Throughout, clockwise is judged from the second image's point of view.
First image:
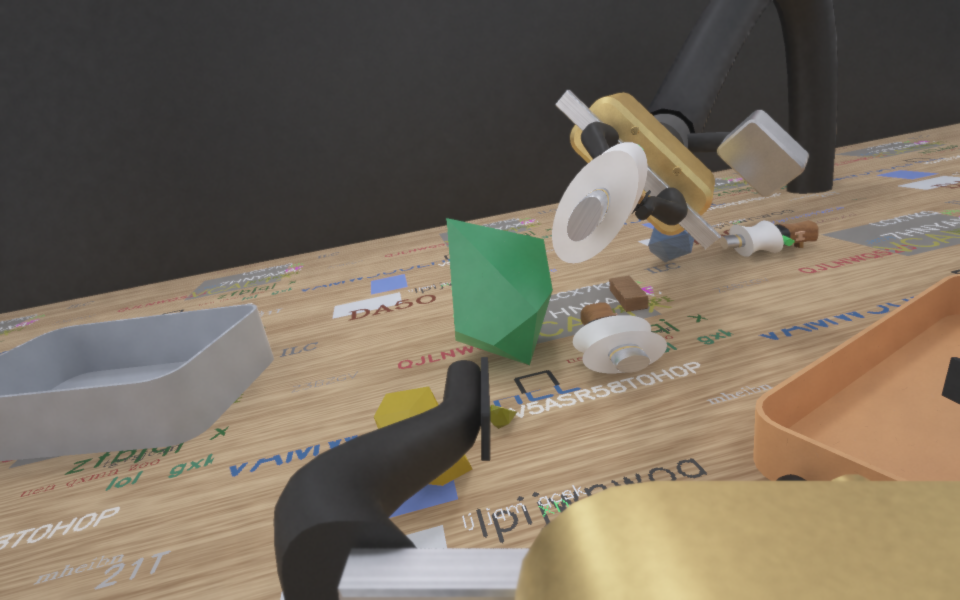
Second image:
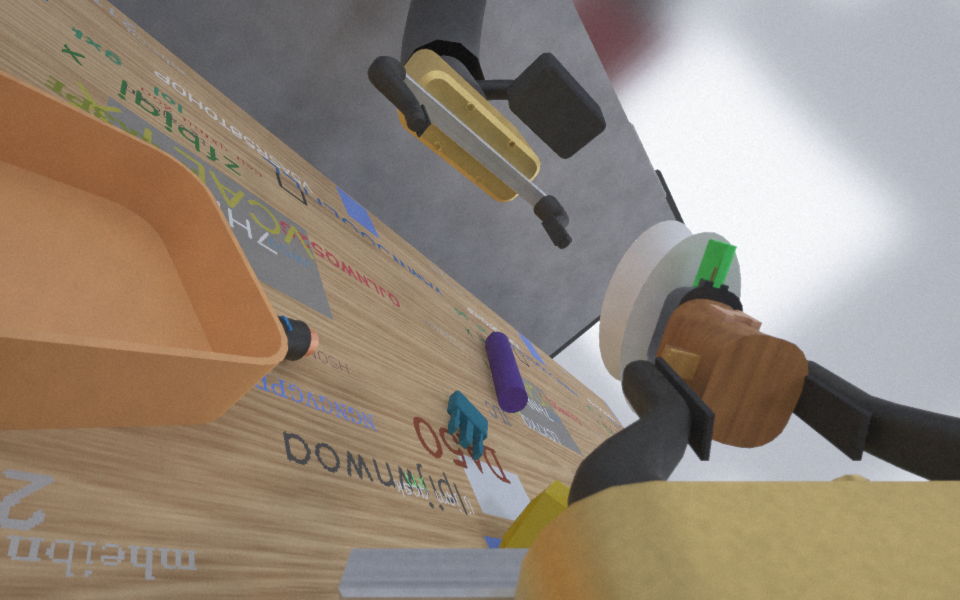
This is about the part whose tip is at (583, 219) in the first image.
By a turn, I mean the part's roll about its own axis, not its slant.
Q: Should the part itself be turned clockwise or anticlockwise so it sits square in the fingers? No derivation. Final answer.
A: anticlockwise
